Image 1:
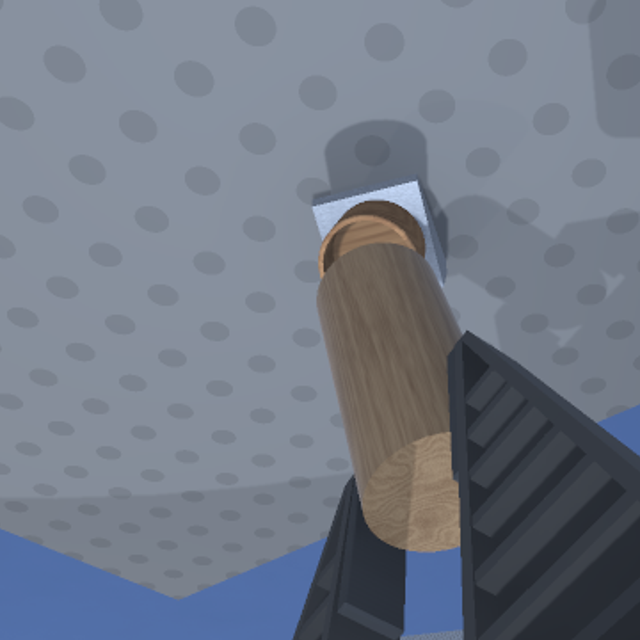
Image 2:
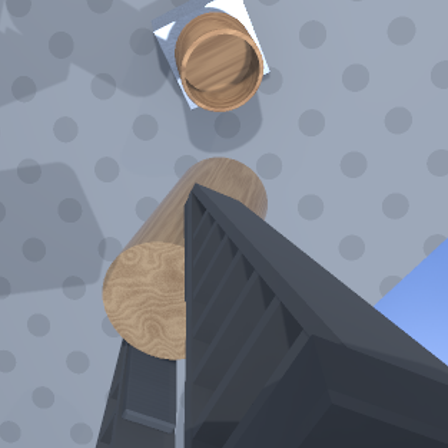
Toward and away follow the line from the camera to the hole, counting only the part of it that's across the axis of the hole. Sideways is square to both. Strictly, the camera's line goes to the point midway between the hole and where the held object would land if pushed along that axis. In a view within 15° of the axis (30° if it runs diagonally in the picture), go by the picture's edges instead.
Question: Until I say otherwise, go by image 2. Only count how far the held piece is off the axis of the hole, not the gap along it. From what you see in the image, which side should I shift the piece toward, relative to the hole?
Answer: The right

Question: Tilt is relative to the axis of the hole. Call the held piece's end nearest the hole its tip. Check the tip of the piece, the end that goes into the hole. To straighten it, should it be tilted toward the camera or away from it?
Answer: Toward the camera

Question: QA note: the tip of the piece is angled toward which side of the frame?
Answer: Right

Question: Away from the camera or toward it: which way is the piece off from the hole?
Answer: away
